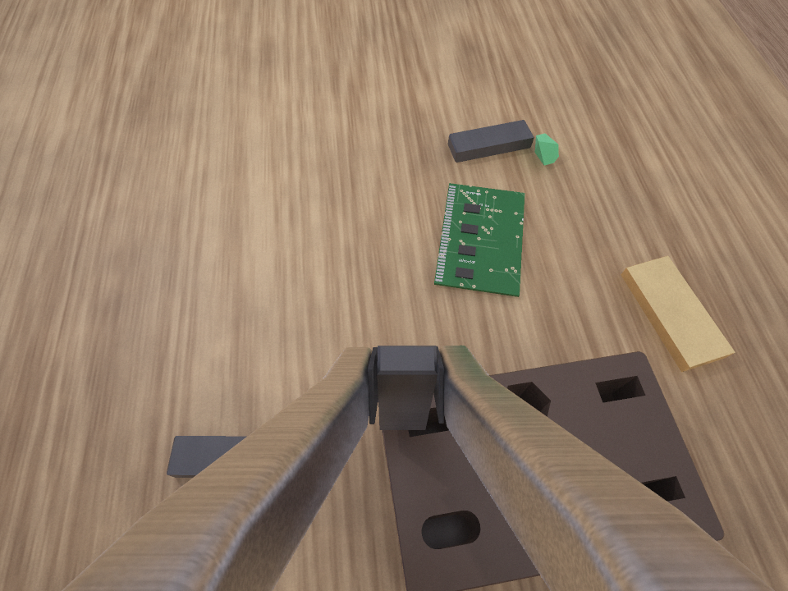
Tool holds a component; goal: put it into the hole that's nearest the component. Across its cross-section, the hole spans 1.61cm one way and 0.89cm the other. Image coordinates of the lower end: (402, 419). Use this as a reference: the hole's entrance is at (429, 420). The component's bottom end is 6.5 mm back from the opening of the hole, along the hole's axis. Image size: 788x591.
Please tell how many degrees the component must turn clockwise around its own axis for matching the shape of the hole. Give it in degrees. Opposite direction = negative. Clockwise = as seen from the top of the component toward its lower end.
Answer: -9

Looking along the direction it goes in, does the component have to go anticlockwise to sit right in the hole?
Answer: Yes

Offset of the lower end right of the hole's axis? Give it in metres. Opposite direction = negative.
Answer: -0.0098

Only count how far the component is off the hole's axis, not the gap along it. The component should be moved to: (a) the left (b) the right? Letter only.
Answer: b

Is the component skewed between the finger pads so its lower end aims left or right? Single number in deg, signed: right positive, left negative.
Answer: -2

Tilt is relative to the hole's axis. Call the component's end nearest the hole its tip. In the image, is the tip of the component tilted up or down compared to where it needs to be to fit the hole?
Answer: down

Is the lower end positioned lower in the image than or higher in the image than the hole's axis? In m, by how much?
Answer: 0.0009 m lower

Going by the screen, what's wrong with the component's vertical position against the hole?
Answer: It's low
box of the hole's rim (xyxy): [405, 405, 454, 437]
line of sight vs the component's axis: 18 degrees
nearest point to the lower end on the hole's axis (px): (430, 416)
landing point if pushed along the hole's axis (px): (401, 423)
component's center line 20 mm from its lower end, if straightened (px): (403, 403)
